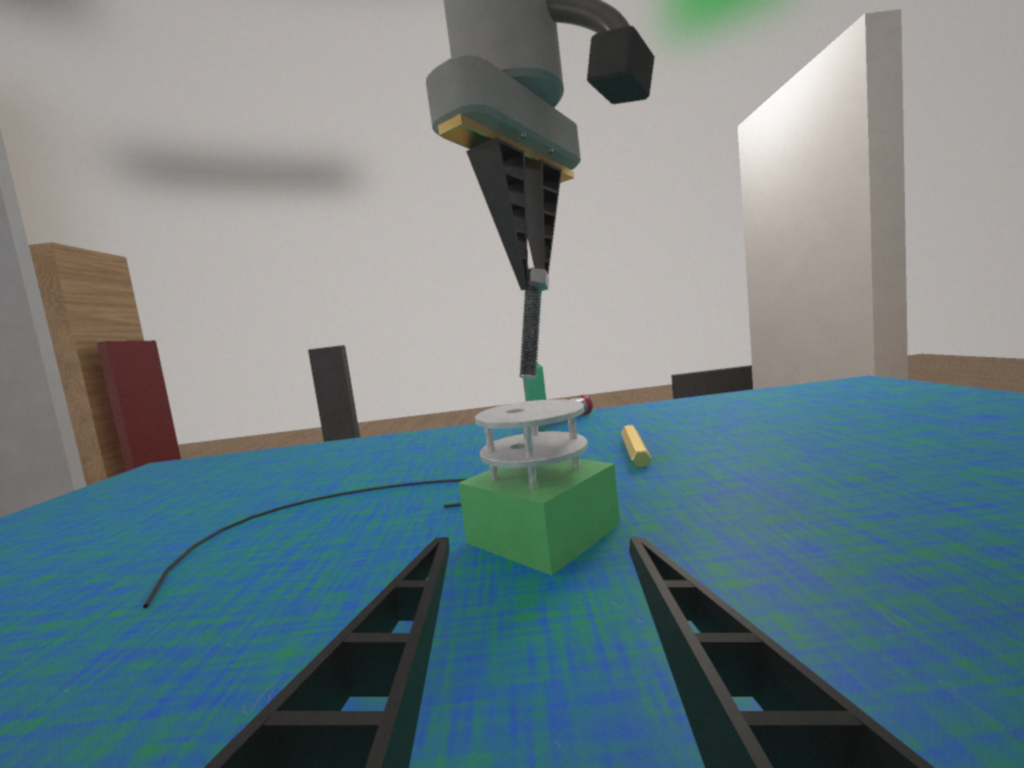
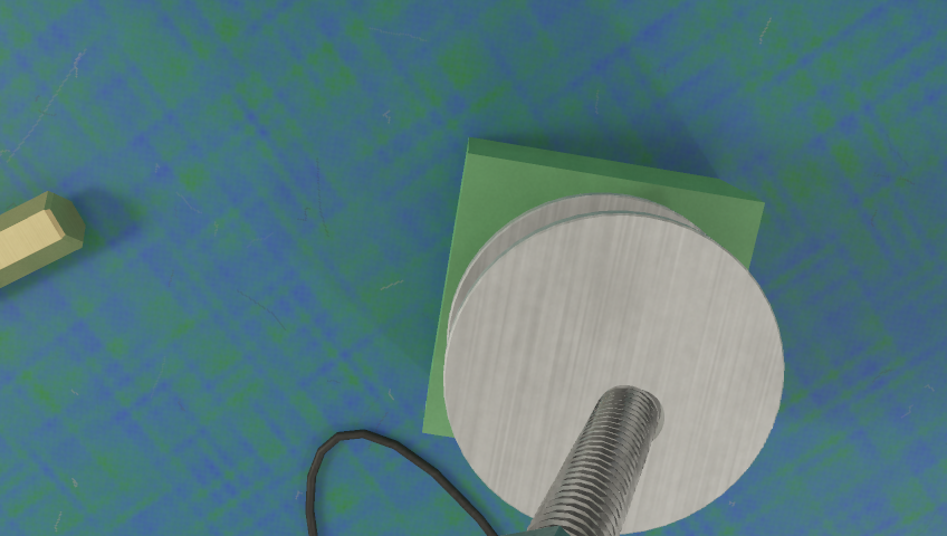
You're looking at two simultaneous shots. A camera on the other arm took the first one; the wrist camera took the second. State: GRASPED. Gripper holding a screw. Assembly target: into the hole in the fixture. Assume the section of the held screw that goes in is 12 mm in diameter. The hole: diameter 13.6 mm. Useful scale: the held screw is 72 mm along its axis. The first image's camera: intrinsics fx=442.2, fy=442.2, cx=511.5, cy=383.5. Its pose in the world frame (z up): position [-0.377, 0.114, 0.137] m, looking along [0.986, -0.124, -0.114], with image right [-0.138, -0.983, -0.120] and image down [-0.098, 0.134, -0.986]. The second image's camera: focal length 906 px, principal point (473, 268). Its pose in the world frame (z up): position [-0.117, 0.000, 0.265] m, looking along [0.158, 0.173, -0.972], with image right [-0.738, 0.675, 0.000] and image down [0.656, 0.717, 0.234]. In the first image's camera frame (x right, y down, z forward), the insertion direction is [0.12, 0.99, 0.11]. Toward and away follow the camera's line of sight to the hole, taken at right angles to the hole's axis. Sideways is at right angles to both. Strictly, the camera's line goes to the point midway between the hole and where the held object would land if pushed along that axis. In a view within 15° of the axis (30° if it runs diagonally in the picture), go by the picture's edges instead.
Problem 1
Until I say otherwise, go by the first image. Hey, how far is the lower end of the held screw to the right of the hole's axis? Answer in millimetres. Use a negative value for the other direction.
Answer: 11.1
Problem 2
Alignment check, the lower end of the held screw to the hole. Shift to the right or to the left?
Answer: left
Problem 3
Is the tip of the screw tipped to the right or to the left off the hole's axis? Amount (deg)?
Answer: left, 10.4°
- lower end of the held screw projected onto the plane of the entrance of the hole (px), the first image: (531, 409)
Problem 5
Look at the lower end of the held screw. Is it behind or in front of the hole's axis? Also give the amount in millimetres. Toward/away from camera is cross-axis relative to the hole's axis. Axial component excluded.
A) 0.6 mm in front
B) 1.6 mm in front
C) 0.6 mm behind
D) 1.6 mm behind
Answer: B
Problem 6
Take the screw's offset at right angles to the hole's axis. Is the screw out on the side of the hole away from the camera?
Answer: No
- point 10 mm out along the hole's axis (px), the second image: (640, 438)
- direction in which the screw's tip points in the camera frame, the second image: [0.32, -0.22, 0.92]
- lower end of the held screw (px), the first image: (527, 377)
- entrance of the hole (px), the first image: (514, 411)
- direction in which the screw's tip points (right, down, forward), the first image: [-0.07, 0.99, -0.15]
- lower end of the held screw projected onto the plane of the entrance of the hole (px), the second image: (610, 373)
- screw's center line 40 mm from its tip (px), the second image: (581, 516)
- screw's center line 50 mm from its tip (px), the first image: (532, 304)
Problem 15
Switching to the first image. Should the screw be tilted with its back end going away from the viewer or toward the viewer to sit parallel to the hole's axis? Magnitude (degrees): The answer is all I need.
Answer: toward, 15.8°
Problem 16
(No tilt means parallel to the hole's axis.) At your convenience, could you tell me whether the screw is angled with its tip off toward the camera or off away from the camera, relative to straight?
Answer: Toward
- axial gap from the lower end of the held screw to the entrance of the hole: 21.3 mm
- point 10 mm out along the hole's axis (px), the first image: (513, 396)
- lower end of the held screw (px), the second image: (627, 413)
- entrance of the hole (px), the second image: (632, 418)
